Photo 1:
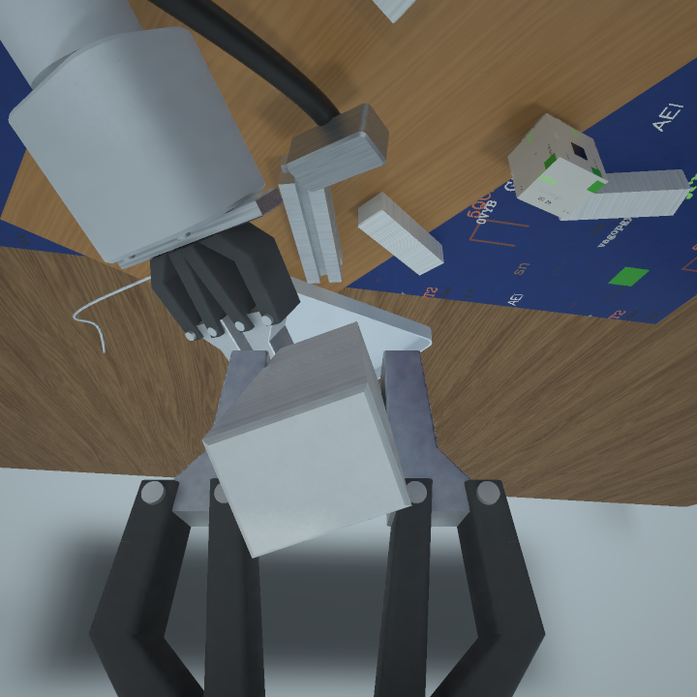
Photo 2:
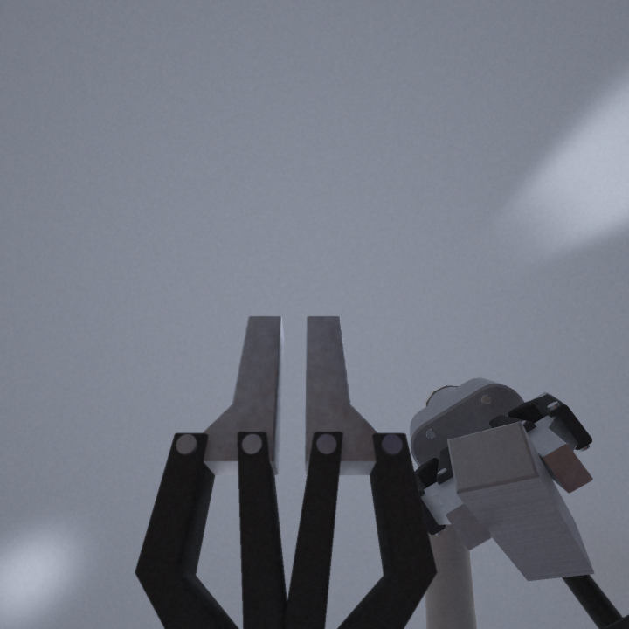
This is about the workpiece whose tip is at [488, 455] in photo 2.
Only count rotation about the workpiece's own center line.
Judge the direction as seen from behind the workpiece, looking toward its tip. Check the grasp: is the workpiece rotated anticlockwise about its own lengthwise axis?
Yes
